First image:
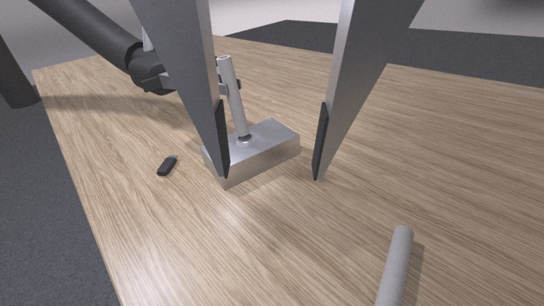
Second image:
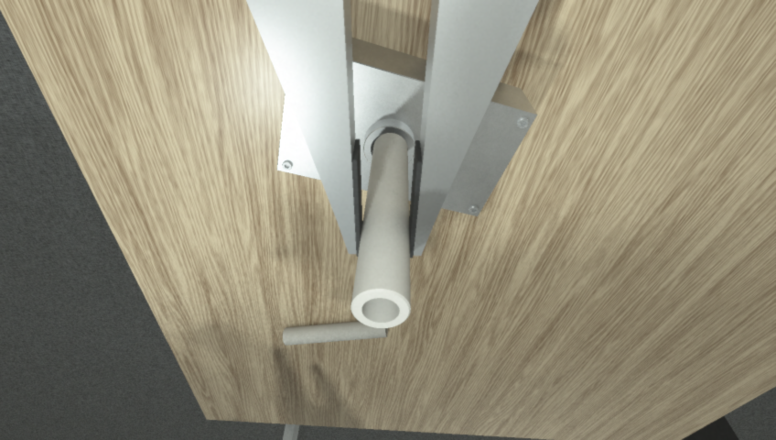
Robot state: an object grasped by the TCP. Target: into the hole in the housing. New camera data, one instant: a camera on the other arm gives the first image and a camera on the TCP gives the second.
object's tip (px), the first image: (243, 133)
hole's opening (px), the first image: (245, 137)
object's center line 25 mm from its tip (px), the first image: (238, 116)
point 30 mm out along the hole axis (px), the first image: (241, 117)
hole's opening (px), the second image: (389, 149)
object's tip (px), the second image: (390, 149)
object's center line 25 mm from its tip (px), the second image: (389, 174)
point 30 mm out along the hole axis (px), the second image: (388, 184)
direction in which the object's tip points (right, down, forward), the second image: [0.03, -0.60, 0.80]
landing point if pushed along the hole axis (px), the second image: (390, 144)
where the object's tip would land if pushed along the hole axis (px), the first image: (243, 136)
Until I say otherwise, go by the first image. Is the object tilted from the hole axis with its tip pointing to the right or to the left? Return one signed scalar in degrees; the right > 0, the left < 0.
3.6
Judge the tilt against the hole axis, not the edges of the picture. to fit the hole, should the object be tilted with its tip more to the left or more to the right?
left
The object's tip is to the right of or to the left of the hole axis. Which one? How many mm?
1.5 mm left
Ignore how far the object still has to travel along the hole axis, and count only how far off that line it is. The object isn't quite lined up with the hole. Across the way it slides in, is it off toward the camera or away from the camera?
away
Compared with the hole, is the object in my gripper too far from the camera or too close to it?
It's too far from the camera.
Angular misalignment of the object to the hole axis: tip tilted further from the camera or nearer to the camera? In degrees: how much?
2.5° nearer
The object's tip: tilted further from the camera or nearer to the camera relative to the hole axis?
nearer
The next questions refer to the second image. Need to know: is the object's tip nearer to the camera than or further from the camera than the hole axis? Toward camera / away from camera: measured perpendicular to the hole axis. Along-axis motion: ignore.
nearer
